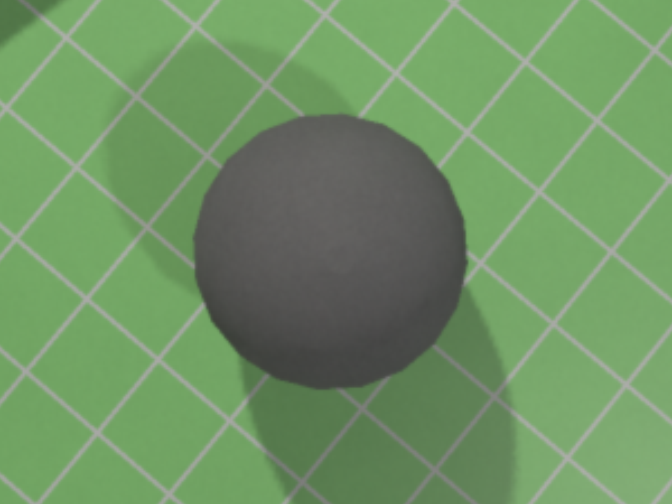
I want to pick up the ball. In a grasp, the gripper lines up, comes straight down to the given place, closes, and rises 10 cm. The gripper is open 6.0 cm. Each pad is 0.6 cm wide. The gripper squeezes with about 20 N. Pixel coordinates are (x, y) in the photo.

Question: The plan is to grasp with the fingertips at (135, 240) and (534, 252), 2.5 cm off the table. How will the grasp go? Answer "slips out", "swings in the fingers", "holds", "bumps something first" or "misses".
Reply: holds
